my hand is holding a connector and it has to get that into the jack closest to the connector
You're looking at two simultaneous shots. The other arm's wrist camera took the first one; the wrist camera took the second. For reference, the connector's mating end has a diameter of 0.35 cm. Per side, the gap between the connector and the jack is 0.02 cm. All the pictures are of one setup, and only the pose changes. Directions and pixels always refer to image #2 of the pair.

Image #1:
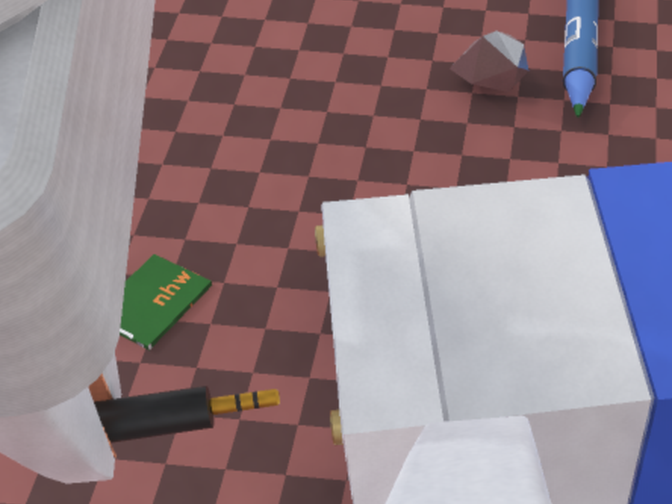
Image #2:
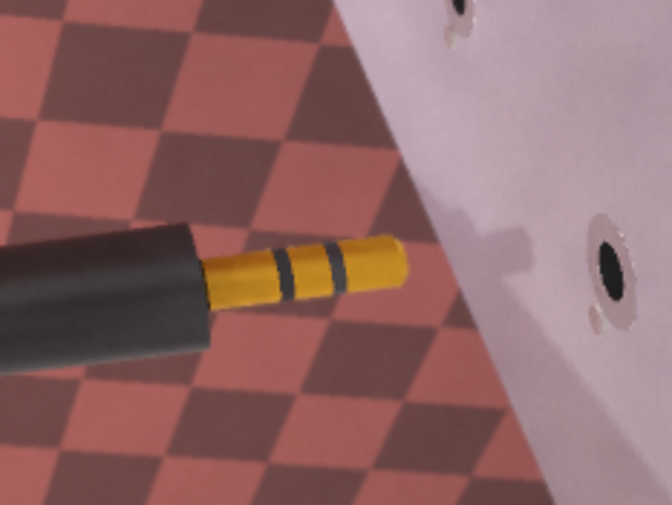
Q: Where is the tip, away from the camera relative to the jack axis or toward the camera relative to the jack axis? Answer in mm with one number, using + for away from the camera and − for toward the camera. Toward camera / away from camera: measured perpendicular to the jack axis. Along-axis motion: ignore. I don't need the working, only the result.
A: 2.0
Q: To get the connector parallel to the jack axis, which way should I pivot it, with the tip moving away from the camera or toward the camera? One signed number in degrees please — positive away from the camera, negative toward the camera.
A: 2
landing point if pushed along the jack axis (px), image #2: (593, 240)

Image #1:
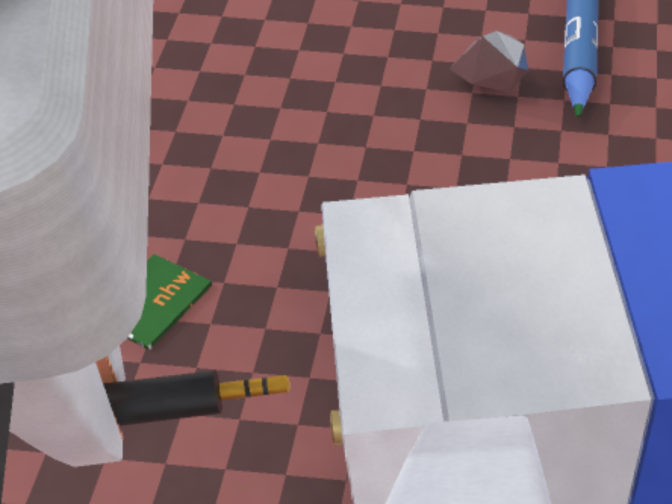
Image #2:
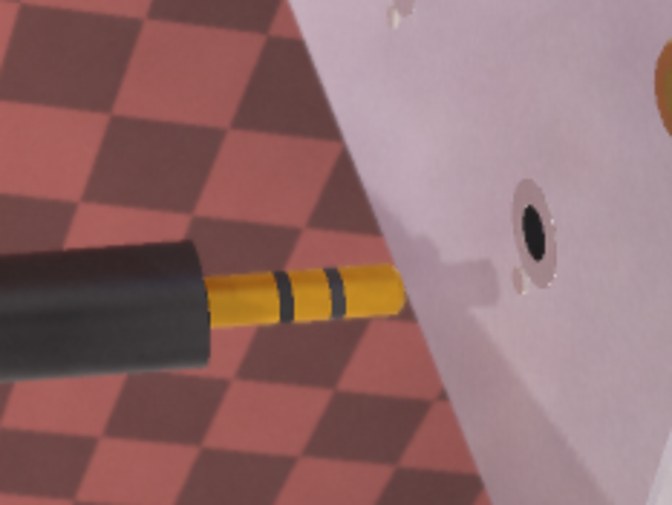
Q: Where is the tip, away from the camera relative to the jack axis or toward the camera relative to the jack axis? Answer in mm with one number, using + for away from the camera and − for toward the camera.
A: -0.9
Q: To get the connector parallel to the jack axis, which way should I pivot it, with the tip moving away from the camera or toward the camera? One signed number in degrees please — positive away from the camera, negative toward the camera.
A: 1
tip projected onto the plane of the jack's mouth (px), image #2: (546, 278)

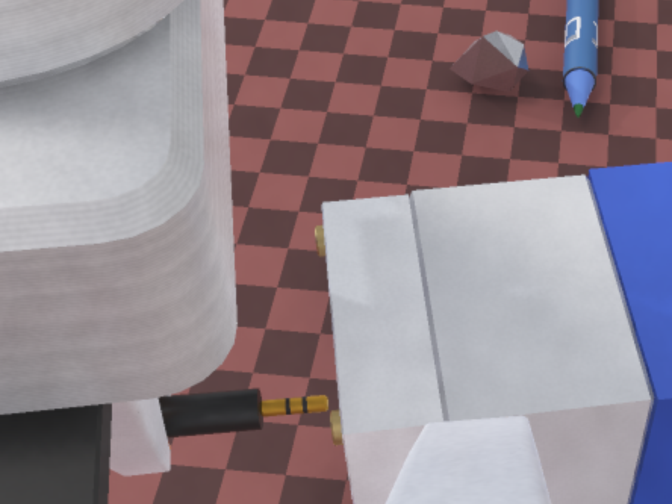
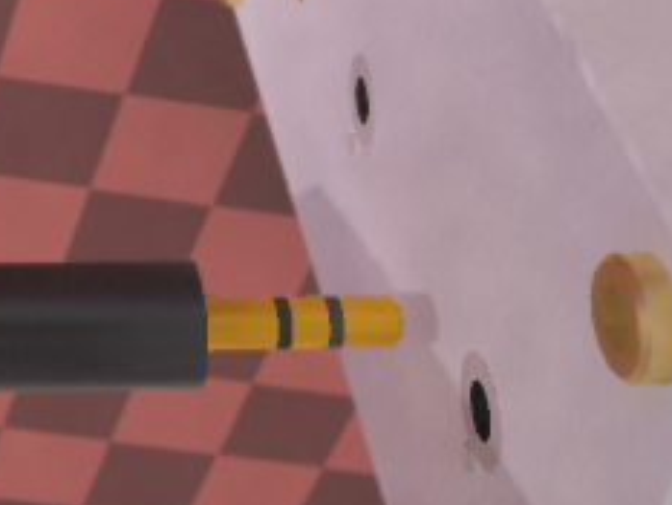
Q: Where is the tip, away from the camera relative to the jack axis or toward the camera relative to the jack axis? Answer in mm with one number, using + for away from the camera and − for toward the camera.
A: 4.5
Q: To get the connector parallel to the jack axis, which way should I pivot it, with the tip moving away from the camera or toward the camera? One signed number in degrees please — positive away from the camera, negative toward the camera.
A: -1
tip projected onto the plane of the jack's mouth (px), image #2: (447, 319)

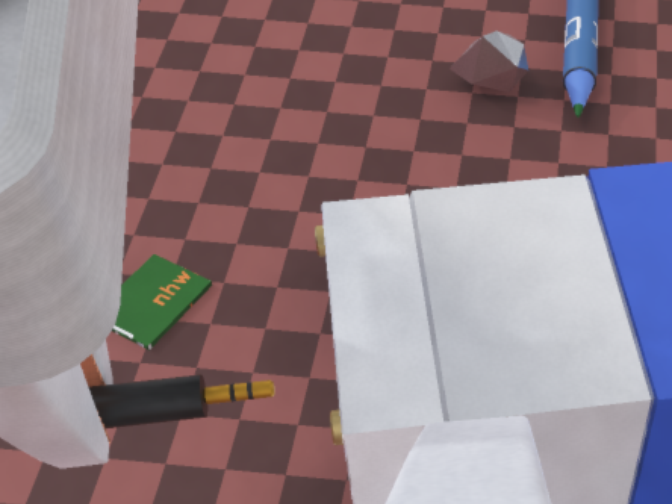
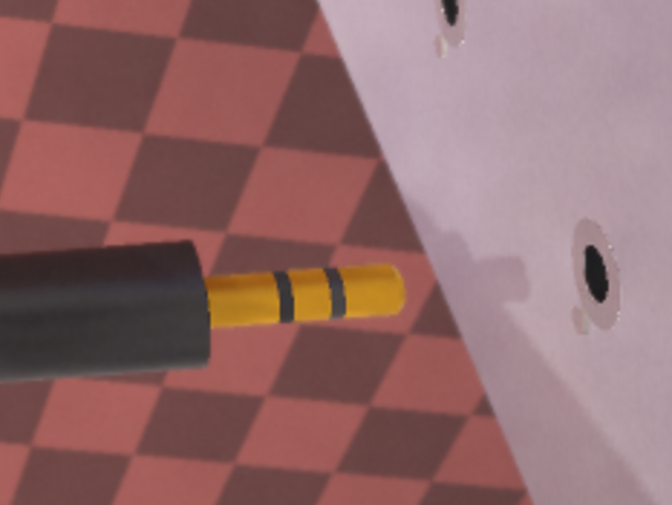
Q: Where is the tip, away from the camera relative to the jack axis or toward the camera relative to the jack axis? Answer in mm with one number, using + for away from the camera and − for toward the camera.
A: 0.0
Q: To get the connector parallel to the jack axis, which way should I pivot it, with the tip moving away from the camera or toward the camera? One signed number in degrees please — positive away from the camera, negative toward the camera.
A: 0
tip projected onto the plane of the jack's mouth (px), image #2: (595, 273)

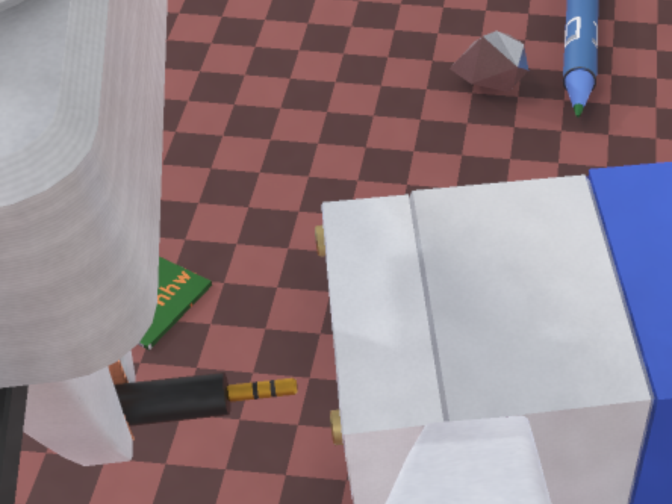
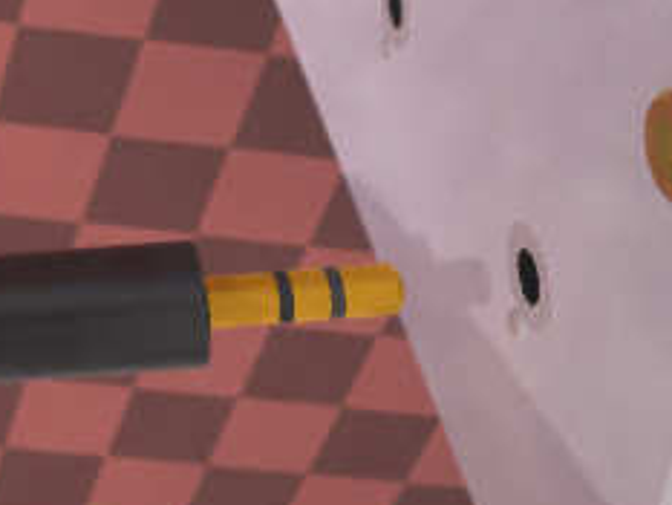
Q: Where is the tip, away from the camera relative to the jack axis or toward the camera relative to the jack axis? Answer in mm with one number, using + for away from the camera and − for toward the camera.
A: 0.1
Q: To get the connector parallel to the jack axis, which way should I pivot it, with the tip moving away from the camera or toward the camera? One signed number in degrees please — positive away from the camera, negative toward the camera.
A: 0
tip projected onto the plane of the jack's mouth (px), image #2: (528, 278)
